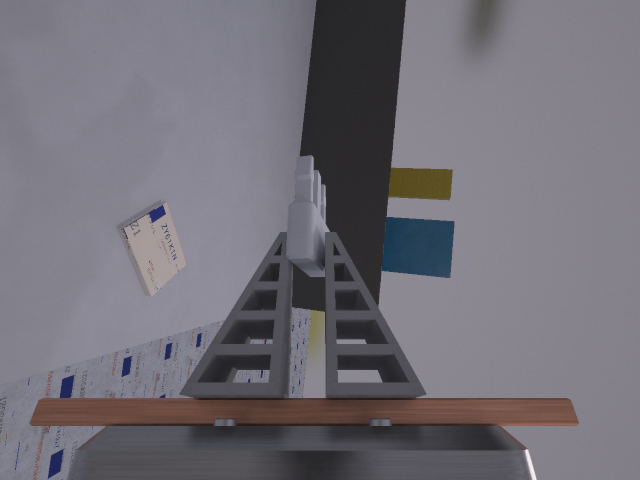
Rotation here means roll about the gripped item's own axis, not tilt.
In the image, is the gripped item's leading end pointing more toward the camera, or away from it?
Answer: Away
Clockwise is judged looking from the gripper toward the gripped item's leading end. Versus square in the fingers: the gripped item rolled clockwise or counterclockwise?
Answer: Counterclockwise
